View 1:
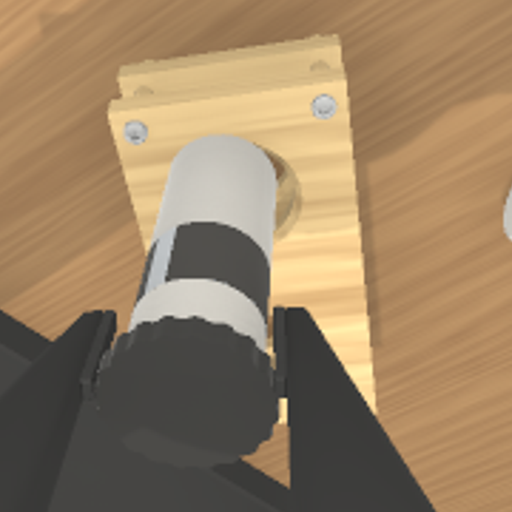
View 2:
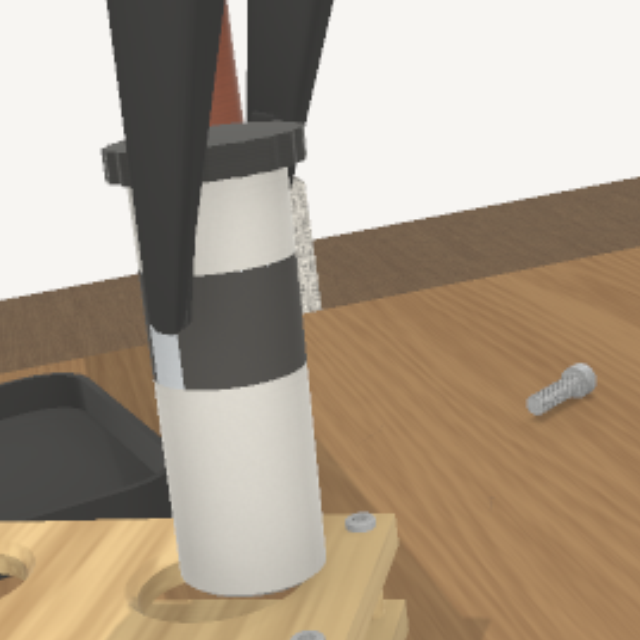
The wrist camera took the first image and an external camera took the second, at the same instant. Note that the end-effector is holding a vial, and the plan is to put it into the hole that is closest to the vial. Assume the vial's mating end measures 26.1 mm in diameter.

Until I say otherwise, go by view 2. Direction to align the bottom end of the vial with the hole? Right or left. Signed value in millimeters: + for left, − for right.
6.8
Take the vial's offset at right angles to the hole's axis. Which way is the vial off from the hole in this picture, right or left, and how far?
Right, 6.8 mm
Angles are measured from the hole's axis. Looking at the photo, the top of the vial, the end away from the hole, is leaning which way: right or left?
right
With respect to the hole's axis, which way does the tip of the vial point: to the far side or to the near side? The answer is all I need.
near side
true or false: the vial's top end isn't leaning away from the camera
false
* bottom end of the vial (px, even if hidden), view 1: (222, 180)
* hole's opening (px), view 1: (234, 200)
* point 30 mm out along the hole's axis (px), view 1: (230, 276)
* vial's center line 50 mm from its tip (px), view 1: (201, 312)
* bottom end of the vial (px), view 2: (253, 568)
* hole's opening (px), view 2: (216, 576)
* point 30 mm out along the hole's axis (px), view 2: (189, 419)
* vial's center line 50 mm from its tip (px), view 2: (221, 292)
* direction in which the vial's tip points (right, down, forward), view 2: [0.12, 0.94, 0.33]
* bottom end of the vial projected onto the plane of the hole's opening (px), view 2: (254, 571)
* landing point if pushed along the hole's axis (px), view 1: (223, 179)
